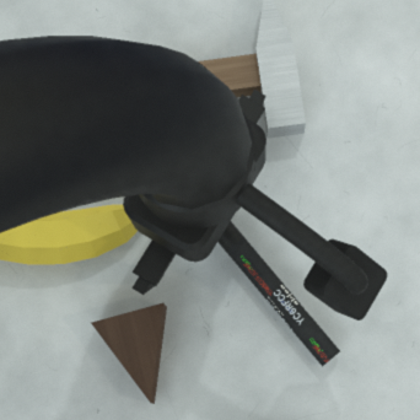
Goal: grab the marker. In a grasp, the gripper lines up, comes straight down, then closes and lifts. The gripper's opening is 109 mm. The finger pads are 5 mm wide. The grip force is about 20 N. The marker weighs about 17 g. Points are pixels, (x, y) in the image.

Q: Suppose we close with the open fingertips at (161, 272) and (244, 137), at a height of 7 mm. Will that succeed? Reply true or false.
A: true
